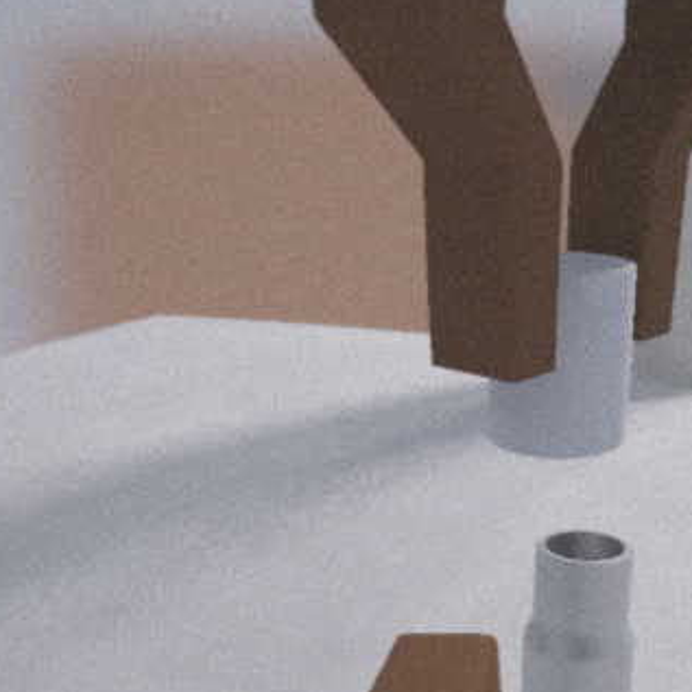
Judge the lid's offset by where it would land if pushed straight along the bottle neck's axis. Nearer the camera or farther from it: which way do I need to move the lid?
Farther from it.

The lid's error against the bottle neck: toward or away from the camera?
Toward

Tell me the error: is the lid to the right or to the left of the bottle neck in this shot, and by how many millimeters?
To the left, 6 millimeters

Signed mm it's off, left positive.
6 mm

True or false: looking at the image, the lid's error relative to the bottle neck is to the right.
False

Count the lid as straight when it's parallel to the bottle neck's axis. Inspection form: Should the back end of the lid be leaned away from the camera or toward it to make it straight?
The back end should be leaned 5° away from the camera.

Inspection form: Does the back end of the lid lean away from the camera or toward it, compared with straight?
The back end leans 5° toward the camera.

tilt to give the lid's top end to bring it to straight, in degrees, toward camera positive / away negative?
-5°

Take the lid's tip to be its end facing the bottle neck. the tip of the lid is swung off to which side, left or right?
right

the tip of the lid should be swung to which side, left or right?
left
